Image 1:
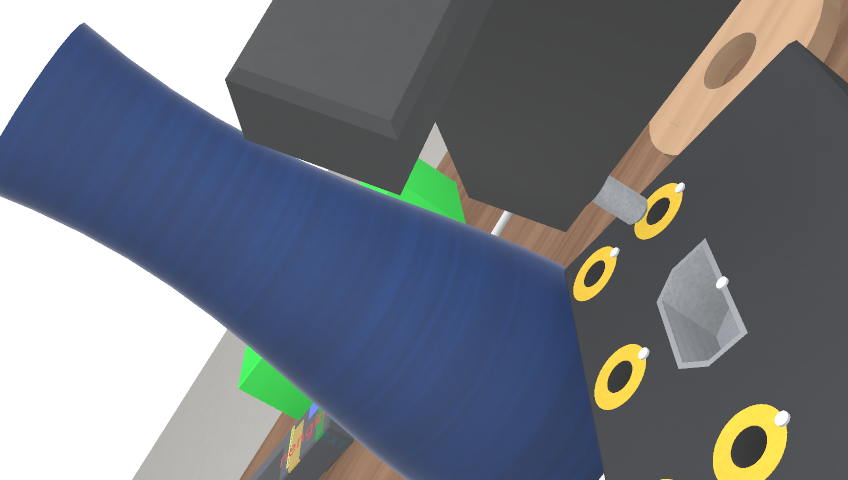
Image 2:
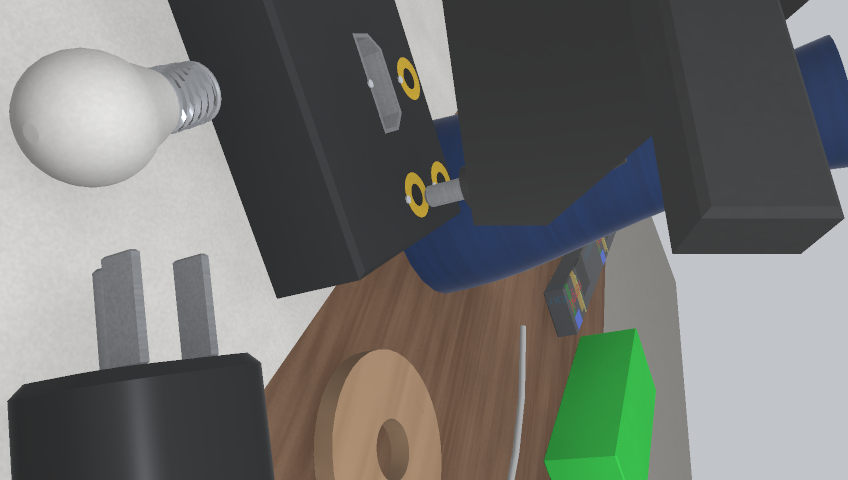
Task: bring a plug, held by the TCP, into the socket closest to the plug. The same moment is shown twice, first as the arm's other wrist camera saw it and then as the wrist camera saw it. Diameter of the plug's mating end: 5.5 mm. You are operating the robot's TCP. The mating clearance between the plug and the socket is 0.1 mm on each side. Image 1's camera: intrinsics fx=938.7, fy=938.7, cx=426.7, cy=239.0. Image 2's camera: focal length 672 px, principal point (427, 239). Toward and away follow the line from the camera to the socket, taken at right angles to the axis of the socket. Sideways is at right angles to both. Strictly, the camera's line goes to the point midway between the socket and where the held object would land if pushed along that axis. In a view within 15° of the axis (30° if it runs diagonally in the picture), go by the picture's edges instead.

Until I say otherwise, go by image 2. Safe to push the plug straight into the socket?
Not yet. Swing the plug's back end 4° closer to the camera, pivoting on its tip. Shift the plug 1.3 mm up in the image and 2.8 mm closer to the camera. Then slide it straight in.
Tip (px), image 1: (640, 213)
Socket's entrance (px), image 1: (658, 211)
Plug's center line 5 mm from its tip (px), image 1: (618, 199)
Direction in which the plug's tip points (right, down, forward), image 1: [0.84, 0.48, 0.26]
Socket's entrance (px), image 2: (417, 194)
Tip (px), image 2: (427, 197)
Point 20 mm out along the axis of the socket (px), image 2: (489, 174)
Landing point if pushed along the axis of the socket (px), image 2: (423, 198)
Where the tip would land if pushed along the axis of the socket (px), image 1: (645, 217)
